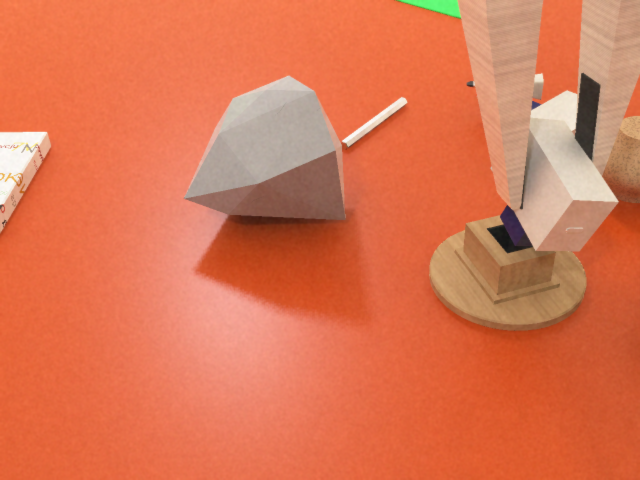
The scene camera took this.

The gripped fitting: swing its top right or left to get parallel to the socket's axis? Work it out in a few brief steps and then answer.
Lower end at [517, 231]
30 mm back along its center line: [568, 158]
If it were straight, that would be at [528, 145]
The difference has a component of 40.8 px right
At about 3.75 px/mm, that's 40.8 / 3.75 = 10.9 mm
Its top leans asin(10.9 / 30) = 21° that way, so its lower end points left
Final answer: Left
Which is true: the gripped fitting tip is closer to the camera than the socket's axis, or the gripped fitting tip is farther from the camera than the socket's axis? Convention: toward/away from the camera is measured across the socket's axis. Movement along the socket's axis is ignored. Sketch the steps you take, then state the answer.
Lower end at [517, 231], socket at [509, 237]
Gap along the axis ≈ 4.7 mm
Pushed straight in, it lands at [515, 244]
Its miss has a component of 5.7 px closer to the camera
Scale that way ≈ 1.98 px/mm
Offset = 5.7 / 1.98 = 2.9 mm
Final answer: Closer
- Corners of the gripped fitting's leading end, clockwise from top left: [500, 217], [519, 218], [534, 246], [514, 245]
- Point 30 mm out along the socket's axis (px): [520, 153]
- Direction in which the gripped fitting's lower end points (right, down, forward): [-0.31, 0.67, 0.68]
